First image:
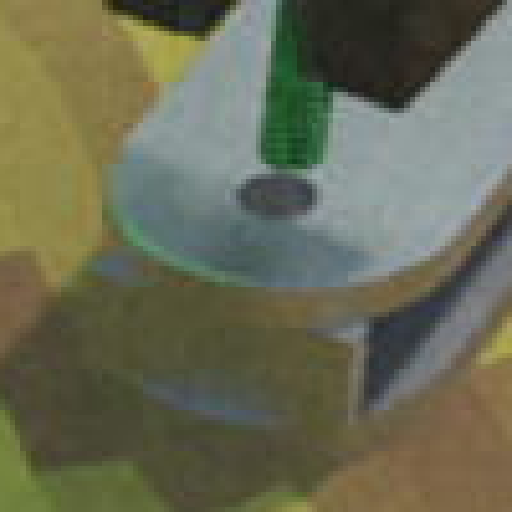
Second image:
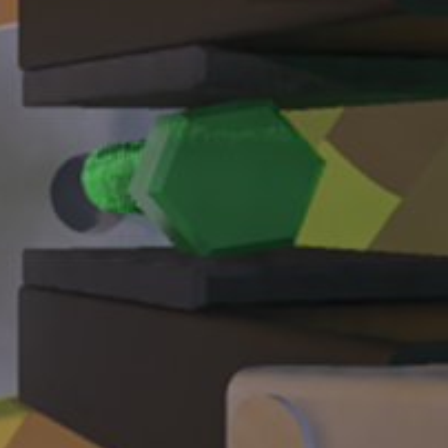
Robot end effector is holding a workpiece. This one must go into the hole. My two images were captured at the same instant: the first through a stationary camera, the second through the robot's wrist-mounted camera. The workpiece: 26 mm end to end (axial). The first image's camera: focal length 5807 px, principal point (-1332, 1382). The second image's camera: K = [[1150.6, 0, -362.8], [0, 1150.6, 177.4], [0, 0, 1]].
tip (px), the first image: (290, 158)
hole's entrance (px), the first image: (277, 195)
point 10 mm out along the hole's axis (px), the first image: (286, 99)
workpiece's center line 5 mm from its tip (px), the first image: (297, 106)
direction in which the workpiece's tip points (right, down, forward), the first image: [0.04, 0.79, 0.61]
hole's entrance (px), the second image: (90, 193)
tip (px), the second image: (117, 177)
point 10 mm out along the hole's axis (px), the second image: (142, 190)
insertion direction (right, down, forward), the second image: [-0.02, 0.04, 1.00]
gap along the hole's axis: 4.6 mm
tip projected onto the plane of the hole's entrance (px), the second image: (95, 179)
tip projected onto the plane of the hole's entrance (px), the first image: (286, 202)

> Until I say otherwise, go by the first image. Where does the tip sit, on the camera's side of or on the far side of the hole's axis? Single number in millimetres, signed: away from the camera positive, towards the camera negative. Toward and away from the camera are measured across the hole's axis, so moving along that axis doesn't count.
-1.0

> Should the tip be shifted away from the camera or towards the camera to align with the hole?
away

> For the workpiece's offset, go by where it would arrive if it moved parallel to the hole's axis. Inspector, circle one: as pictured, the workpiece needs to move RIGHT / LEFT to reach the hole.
Left

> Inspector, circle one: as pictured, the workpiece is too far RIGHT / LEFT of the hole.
Right

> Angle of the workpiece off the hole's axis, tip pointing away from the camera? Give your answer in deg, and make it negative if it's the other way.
-8

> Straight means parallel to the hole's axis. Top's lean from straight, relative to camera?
8° away from the camera.

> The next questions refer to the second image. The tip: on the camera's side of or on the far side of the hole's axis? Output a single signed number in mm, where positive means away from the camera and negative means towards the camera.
0.5

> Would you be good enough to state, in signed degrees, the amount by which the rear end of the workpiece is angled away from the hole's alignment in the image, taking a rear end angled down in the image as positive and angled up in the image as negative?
+2°

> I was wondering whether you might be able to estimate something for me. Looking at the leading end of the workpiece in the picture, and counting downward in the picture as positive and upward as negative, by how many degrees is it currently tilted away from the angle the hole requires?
-2°

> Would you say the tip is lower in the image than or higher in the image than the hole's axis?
higher

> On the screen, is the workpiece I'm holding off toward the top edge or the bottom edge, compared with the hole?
top
